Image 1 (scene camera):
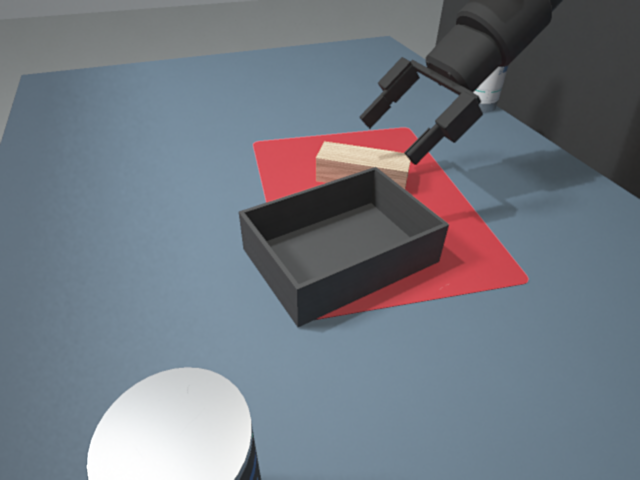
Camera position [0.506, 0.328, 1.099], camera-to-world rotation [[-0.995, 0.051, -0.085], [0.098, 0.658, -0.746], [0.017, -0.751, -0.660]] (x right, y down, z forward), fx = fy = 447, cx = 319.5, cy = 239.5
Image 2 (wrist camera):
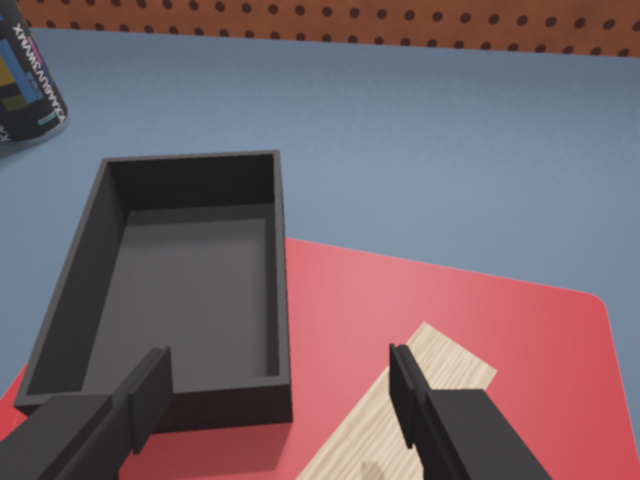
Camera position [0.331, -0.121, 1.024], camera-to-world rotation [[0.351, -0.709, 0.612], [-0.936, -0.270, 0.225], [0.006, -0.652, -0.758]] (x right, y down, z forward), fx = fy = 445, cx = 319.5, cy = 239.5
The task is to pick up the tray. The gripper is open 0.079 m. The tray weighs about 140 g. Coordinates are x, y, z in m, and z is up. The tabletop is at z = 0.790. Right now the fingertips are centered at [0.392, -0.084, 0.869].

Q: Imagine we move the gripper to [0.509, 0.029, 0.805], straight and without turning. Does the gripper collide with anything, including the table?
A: Yes.

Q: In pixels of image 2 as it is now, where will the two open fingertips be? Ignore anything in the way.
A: [148, 205] and [262, 204]

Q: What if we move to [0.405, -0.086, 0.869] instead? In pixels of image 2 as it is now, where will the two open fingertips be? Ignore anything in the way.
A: [196, 344] and [403, 341]

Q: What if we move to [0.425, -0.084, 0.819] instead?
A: [233, 355] and [393, 353]
